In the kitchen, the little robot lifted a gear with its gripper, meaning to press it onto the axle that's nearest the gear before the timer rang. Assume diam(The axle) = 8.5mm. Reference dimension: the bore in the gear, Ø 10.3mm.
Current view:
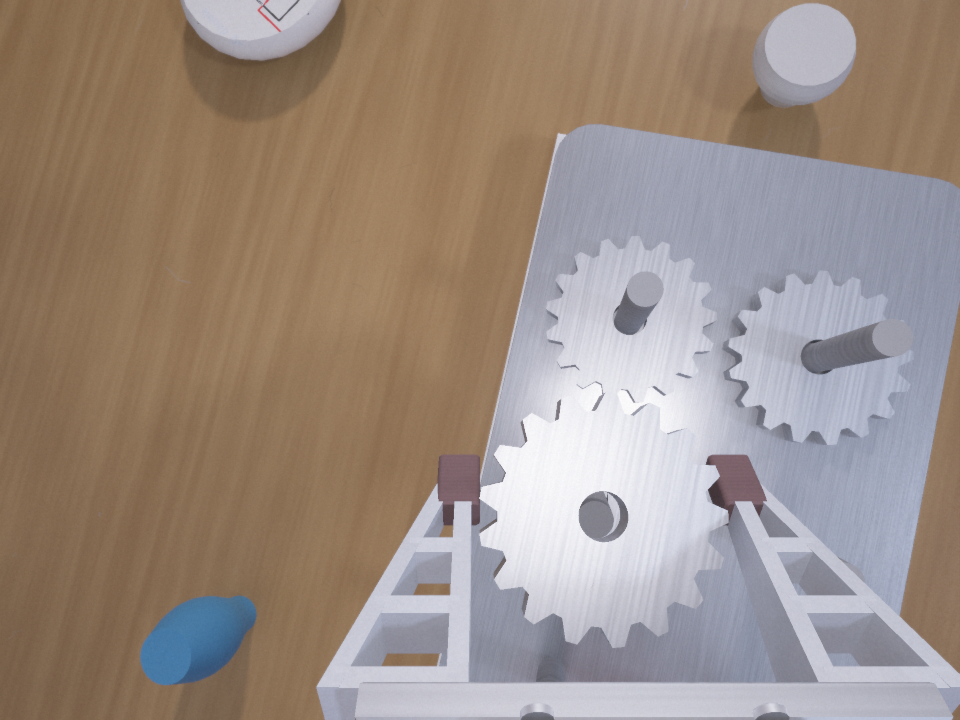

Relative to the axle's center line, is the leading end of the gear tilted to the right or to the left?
Left
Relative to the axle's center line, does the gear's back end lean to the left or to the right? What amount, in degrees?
Right, 8°
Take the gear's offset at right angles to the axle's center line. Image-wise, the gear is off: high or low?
High
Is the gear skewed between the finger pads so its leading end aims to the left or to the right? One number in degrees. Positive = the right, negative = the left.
0
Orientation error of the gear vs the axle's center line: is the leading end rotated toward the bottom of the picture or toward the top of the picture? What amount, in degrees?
Down, 4°
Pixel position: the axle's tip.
(595, 519)
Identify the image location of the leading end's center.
(596, 513)
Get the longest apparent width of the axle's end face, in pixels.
38 px
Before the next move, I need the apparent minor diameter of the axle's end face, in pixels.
36 px
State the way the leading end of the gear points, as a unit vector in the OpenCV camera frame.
[0.00, 0.16, 0.99]
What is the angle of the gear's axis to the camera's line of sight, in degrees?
10°
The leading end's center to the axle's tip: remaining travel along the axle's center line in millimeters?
Unclear from nearly end-on: roughly 2 to 19 mm. A look from the side would settle it.
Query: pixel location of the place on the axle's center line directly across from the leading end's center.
(596, 526)
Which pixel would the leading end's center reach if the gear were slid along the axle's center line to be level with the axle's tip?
(595, 507)
